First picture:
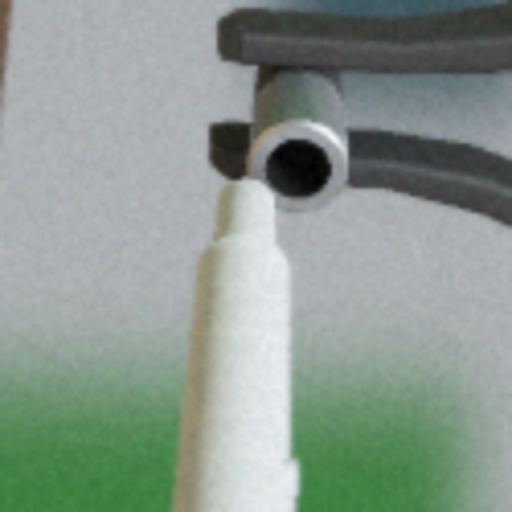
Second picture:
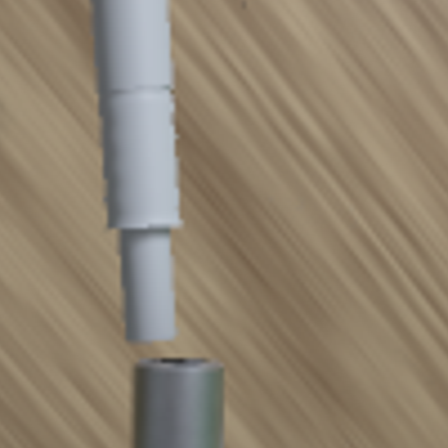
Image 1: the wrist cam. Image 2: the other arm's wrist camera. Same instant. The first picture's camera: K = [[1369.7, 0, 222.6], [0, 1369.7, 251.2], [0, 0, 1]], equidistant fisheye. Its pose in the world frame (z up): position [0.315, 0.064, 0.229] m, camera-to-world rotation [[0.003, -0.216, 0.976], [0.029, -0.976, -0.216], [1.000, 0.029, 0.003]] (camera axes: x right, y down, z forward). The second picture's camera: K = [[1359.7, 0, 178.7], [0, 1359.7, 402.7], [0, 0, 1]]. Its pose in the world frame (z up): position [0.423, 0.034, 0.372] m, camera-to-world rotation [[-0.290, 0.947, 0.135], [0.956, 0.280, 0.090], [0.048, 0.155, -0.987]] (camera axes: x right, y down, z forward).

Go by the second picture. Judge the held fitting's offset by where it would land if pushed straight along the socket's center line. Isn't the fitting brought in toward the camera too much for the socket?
No
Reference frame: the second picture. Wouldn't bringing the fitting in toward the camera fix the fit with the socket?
Yes
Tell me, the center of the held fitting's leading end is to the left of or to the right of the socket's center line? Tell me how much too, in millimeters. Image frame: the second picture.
Left, 3 mm
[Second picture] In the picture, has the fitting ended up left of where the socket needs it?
Yes
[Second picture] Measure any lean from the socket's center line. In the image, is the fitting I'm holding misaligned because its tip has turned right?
Yes
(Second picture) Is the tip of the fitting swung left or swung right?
It's swung right.
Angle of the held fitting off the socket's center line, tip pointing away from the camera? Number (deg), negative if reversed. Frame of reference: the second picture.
+1
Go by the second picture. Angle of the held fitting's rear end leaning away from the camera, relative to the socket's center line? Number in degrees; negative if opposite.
-1
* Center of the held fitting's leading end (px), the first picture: (245, 203)
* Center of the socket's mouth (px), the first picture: (298, 169)
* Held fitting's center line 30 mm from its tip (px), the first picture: (235, 415)
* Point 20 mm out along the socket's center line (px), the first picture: (296, 276)
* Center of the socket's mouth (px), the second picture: (179, 361)
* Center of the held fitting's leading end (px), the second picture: (151, 339)
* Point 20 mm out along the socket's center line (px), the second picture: (183, 160)
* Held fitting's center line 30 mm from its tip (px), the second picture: (131, 43)
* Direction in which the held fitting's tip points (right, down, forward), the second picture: [0.06, 0.99, 0.13]
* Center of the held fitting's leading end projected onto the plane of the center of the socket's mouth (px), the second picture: (150, 357)
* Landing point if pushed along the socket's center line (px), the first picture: (246, 194)
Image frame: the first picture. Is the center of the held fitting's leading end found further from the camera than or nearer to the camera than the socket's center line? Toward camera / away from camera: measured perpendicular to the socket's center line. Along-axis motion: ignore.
Further
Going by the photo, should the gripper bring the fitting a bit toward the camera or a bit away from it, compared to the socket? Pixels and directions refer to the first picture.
A bit toward the camera, 3 mm.
